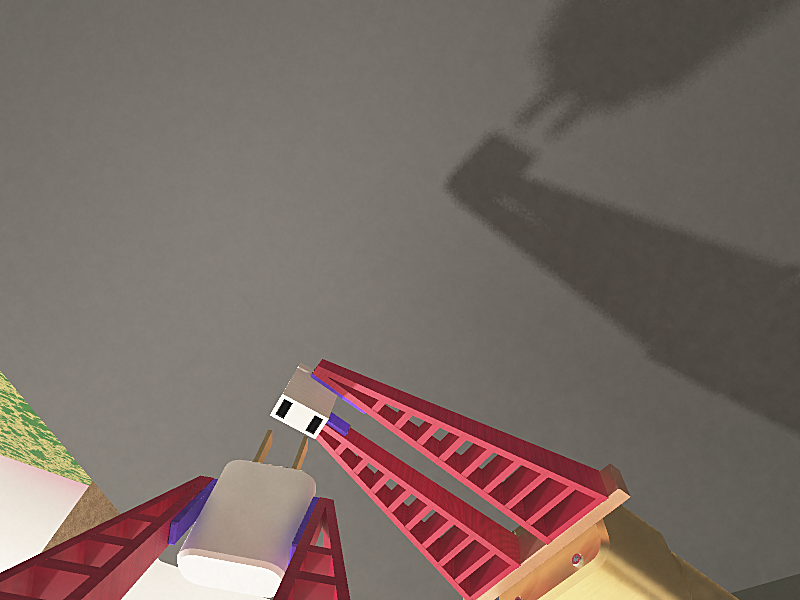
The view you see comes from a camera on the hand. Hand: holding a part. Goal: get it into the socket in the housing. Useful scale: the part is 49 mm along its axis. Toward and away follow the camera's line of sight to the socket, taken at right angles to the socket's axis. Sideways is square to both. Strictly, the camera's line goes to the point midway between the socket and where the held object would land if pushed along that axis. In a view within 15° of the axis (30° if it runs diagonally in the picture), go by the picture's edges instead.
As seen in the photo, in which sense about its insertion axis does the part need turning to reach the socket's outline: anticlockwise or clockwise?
clockwise
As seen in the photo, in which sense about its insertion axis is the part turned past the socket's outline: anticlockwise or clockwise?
anticlockwise
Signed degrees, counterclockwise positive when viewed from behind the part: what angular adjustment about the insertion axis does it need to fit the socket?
-22
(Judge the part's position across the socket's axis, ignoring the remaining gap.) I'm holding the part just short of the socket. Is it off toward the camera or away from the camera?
It's off away from the camera.
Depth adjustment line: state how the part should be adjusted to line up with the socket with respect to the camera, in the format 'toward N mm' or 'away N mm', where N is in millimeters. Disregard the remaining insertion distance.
toward 1.7 mm
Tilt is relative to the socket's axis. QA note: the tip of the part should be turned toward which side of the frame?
Right
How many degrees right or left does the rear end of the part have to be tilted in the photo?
2° left.
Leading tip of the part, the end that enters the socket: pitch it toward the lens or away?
Away
